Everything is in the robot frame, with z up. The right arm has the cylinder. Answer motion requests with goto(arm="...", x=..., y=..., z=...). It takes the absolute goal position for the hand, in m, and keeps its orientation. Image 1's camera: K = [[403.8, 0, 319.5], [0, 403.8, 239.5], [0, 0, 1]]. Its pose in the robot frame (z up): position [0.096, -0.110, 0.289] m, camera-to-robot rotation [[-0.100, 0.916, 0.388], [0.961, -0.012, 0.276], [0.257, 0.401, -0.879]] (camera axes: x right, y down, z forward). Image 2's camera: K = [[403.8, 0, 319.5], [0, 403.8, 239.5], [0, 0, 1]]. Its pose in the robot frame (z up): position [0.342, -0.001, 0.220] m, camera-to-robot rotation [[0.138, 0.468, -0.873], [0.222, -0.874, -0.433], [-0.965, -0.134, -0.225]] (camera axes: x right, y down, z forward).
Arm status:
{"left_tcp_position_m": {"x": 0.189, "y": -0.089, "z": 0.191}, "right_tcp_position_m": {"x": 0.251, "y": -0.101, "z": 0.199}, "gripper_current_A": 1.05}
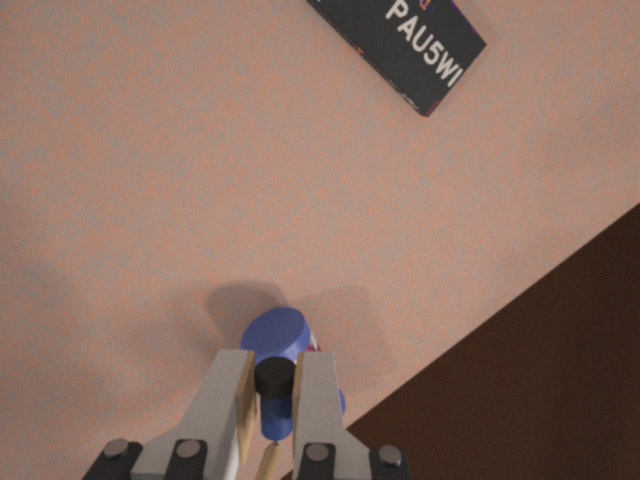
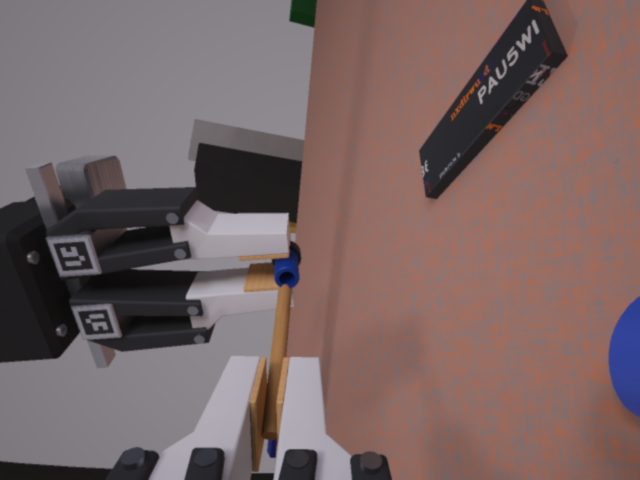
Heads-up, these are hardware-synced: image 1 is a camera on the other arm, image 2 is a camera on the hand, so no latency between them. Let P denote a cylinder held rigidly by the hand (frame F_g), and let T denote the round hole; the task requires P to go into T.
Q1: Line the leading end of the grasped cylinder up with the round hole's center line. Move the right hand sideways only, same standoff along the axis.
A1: goto(arm="right", x=0.251, y=-0.101, z=0.198)

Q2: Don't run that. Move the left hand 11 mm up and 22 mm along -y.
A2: goto(arm="left", x=0.189, y=-0.111, z=0.202)
